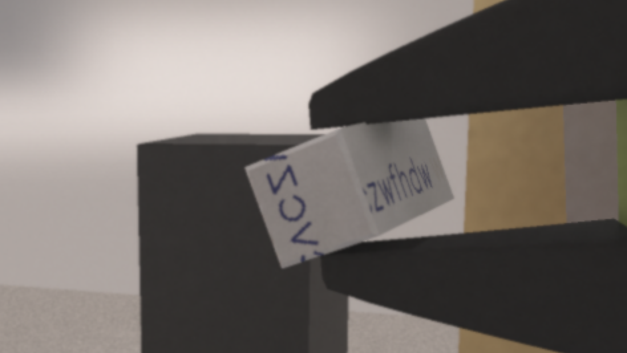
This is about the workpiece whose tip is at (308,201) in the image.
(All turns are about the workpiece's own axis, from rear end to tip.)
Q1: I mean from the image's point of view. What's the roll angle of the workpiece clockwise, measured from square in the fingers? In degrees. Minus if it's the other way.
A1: -17

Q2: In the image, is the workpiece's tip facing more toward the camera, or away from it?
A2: Toward

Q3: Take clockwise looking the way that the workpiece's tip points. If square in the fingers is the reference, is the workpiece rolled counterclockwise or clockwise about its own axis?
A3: Clockwise

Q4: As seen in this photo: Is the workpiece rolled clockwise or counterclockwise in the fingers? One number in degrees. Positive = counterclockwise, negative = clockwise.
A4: 17
